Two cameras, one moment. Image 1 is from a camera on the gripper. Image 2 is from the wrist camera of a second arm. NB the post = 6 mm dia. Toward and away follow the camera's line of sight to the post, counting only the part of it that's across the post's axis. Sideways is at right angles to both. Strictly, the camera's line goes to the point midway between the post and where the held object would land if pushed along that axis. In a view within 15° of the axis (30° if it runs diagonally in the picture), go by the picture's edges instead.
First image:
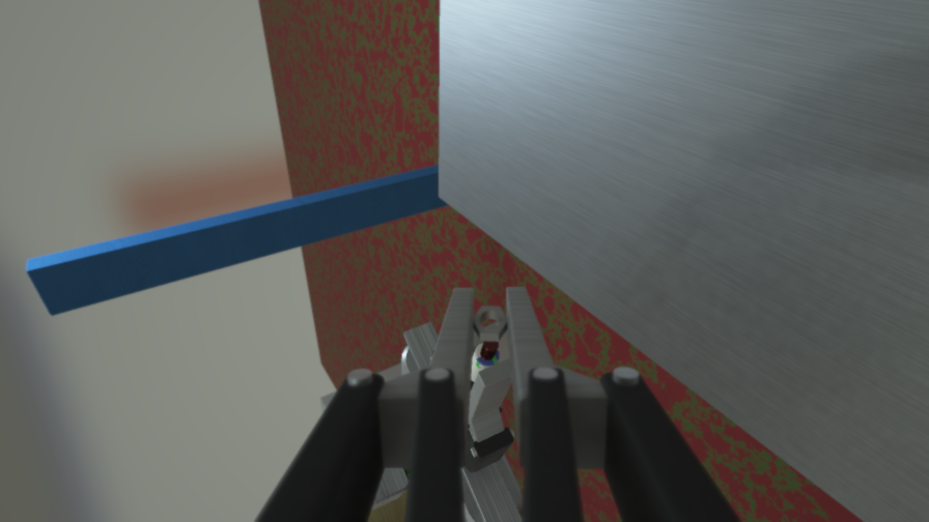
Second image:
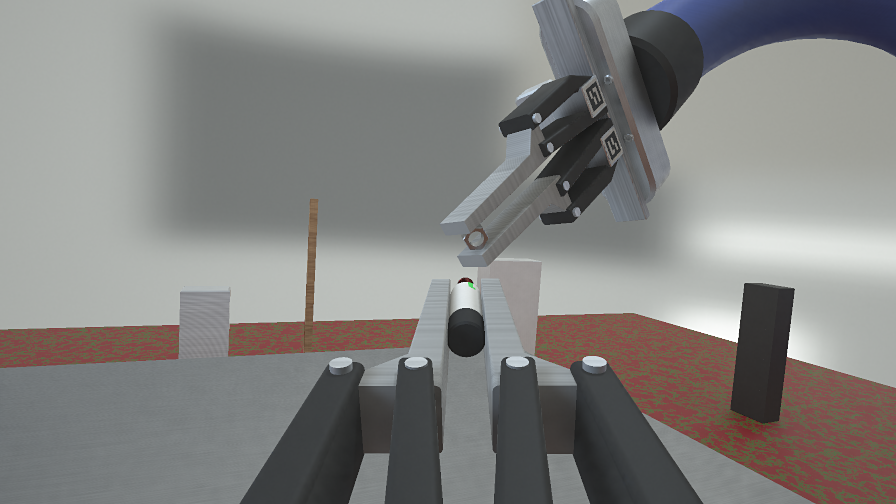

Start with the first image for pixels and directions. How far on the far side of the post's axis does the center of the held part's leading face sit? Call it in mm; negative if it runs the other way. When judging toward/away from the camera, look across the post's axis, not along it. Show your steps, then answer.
The first image: leading end at (490, 327), post at (491, 343)
The second image: leading end at (476, 238), post at (465, 285)
Let g be the gap along the axis, d the offset away from the first image's camera, and s the offset to the right in the first image
s ≈ -2.4 mm
In the first image it looks 4.3 mm out along the axis: 0.38 g + 0.92 d + 0.01 s = 4.3
In the second image it looks 19.0 mm out along the axis: 0.32 g - 0.7 d - 0.64 s = 19.0
Solving: g = 34.1 mm, d = -9.4 mm
Answer: -9.4
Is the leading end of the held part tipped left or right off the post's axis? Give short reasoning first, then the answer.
Leading end at (490, 327)
10 mm back along its center line: (489, 311)
If it were straight, that would be at (495, 314)
The difference has a component of 6.4 px left
At about 3.4 px/mm, that's 6.4 / 3.4 = 1.9 mm
Its rear end leans asin(1.9 / 10) = 11° that way, so its leading end points right
Answer: Right
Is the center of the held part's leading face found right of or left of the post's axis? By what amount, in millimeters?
Left, 2.4 mm
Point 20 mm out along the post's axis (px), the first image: (500, 323)
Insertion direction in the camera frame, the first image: [-0.10, 0.50, 0.86]
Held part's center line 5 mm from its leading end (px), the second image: (473, 235)
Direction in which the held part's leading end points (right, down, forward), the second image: [0.15, 0.33, -0.93]
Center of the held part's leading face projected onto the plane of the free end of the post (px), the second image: (478, 261)
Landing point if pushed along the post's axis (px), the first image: (476, 363)
